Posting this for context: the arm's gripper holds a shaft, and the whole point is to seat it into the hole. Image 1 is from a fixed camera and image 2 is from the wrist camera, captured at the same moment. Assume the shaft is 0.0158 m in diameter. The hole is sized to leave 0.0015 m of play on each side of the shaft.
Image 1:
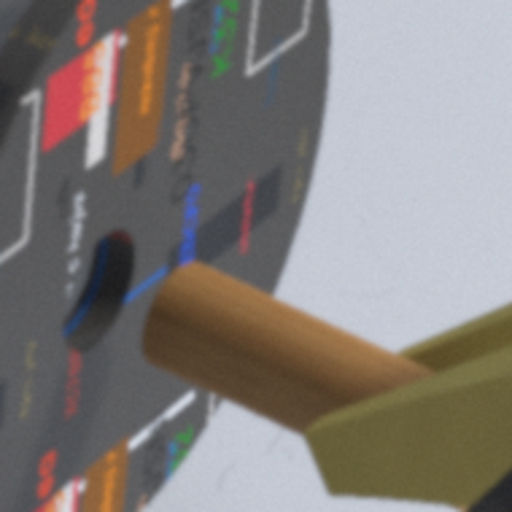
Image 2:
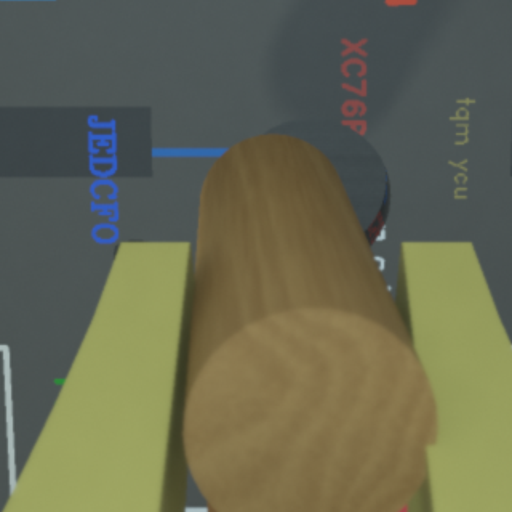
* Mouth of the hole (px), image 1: (99, 291)
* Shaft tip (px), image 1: (174, 313)
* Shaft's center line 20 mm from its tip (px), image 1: (292, 368)
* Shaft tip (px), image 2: (272, 205)
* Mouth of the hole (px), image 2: (311, 196)
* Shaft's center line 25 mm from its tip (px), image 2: (285, 282)
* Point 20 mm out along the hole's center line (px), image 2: (314, 250)
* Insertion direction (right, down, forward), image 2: [0.01, -0.18, 0.98]
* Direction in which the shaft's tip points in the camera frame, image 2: [-0.05, -0.16, 0.99]
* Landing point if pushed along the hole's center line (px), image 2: (274, 181)
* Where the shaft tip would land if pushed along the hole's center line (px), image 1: (114, 289)

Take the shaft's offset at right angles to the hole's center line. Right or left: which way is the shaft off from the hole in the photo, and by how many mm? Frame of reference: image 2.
Left, 4.3 mm

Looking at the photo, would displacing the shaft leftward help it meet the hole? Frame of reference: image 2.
No

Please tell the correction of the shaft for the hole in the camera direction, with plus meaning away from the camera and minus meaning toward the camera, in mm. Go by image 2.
+1.7 mm

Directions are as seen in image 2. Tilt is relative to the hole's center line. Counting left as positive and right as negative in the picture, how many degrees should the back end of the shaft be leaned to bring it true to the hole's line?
4°

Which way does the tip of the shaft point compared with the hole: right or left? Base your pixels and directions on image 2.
Left

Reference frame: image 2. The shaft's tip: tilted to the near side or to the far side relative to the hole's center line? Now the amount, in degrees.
1° to the far side
